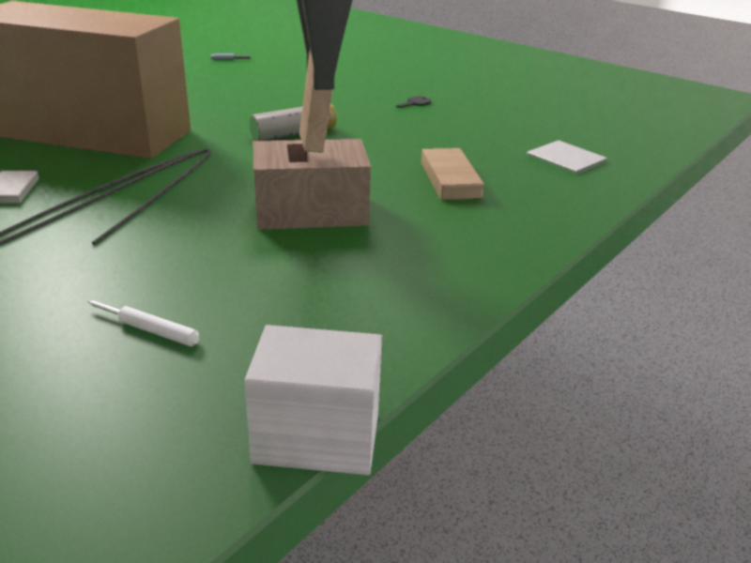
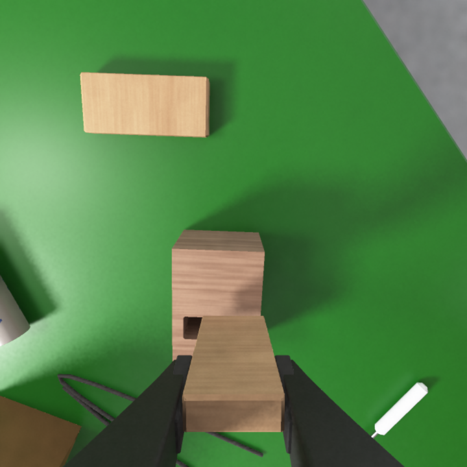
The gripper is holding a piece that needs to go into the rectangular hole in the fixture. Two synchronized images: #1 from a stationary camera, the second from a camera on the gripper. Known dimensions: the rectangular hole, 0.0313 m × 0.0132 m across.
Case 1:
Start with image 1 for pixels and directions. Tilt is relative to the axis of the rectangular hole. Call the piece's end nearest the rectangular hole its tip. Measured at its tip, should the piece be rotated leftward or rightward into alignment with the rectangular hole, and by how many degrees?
Rightward, 7.9°

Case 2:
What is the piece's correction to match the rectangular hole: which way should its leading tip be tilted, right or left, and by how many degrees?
Right, 7.9 degrees

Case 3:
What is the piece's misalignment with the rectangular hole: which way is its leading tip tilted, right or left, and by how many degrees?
Left, 7.9 degrees

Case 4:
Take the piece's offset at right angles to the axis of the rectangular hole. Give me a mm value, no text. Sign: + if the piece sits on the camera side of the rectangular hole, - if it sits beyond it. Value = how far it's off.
9.9

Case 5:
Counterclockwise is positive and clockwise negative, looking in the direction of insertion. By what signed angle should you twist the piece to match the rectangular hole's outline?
-2.3°

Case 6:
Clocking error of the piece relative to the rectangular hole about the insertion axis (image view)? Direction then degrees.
CCW 2.3 deg

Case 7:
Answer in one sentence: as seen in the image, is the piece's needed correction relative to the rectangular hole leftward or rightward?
Its needed correction is leftward.
